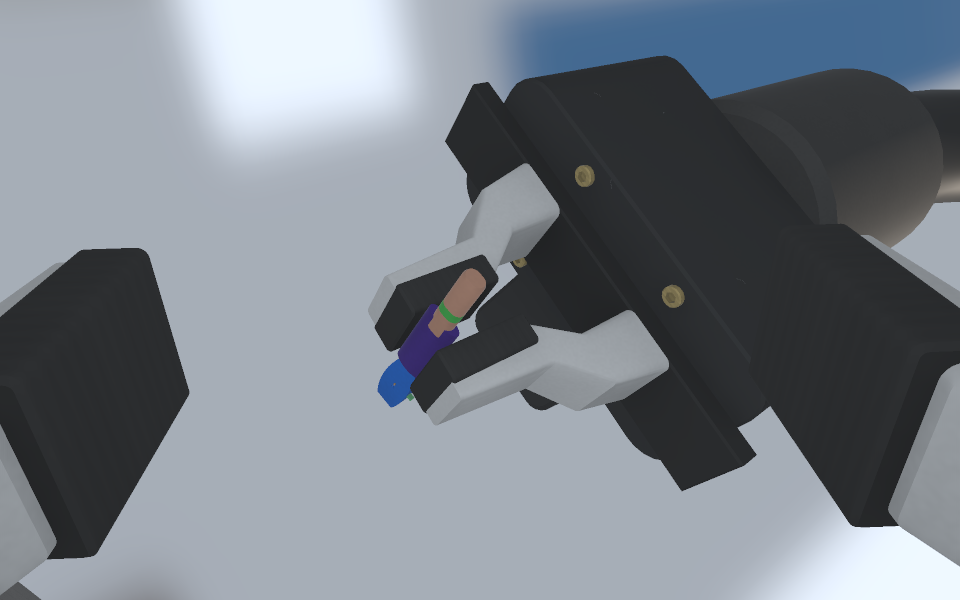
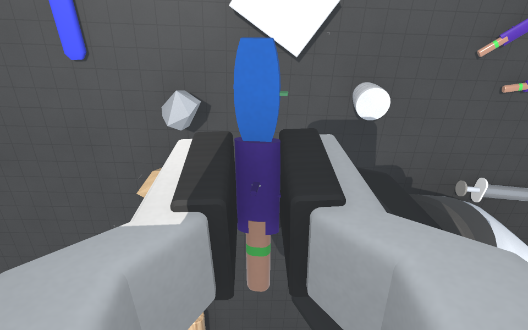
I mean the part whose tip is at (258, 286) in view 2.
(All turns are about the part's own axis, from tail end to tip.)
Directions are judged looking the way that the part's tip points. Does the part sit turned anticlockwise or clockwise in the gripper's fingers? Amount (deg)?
clockwise, 9.5 deg
